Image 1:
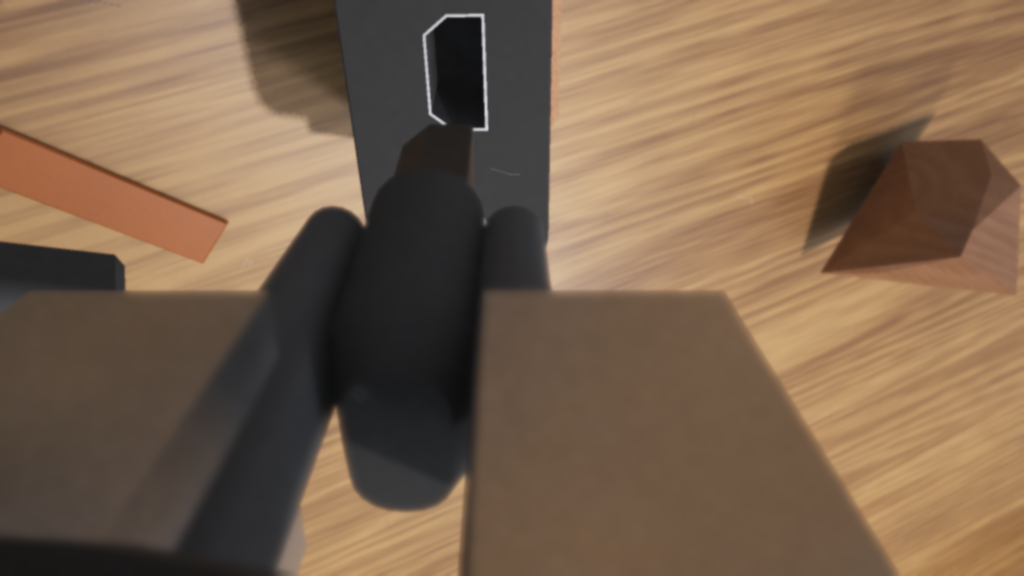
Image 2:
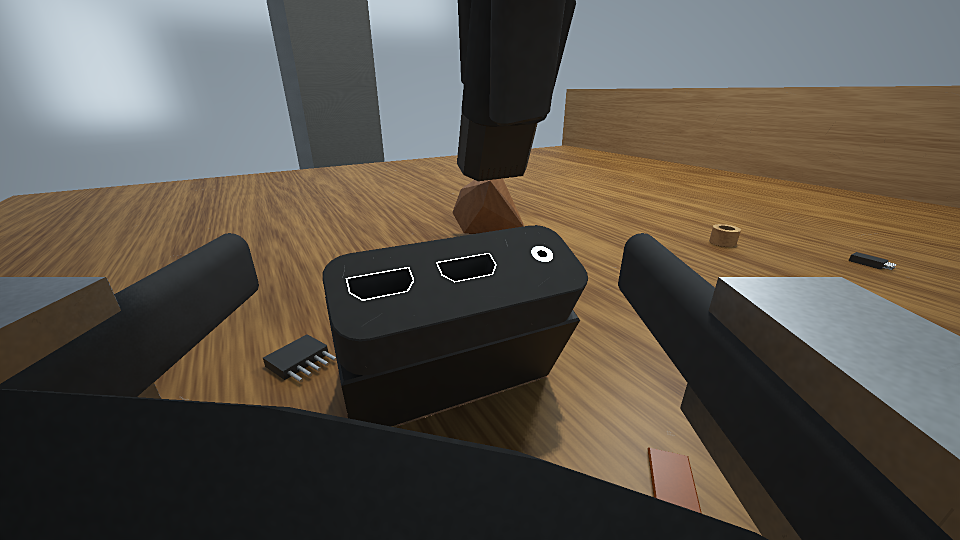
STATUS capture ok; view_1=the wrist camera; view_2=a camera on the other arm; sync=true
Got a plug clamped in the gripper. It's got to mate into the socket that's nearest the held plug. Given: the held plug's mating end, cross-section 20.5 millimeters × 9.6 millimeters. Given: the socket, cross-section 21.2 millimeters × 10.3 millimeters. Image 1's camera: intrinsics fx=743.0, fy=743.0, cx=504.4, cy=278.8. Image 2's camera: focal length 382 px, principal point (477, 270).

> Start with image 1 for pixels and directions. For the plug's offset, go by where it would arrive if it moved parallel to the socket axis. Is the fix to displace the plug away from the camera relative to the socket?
No
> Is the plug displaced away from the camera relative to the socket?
Yes
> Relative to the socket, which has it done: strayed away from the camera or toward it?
away
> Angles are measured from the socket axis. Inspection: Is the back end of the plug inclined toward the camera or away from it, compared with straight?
The back end is inclined 2° toward the camera.
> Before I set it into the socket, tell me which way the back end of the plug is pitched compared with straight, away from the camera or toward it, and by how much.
Toward the camera by 2°
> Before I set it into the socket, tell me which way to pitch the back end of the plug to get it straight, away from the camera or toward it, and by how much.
Away from the camera by 2°
